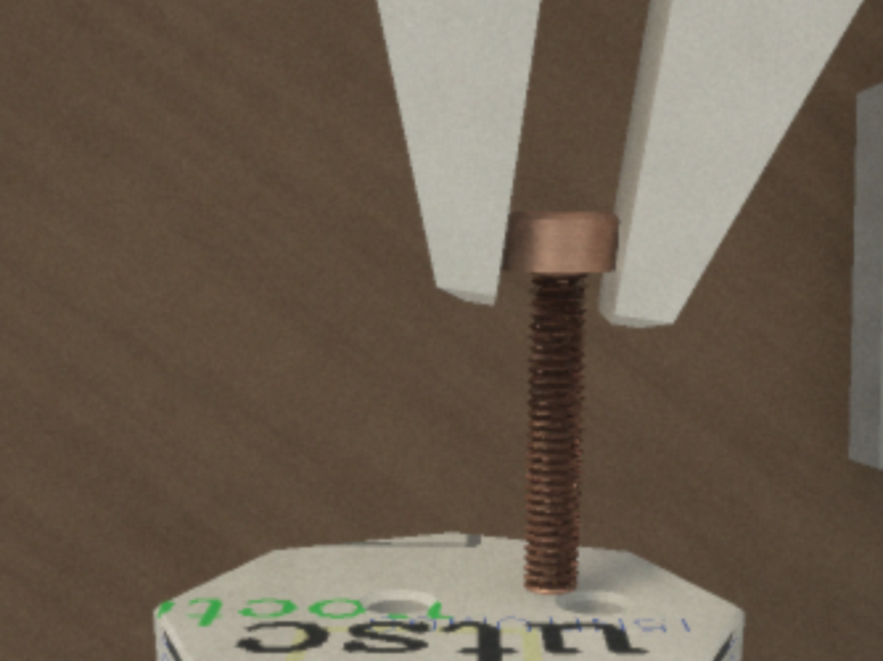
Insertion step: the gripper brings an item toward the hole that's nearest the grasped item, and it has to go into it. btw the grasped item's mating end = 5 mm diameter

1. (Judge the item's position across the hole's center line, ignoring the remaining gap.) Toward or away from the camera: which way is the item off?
Away from the camera

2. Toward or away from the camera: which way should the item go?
Toward the camera

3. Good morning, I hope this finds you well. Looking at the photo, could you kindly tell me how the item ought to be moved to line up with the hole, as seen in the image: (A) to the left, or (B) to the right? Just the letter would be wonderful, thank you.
B
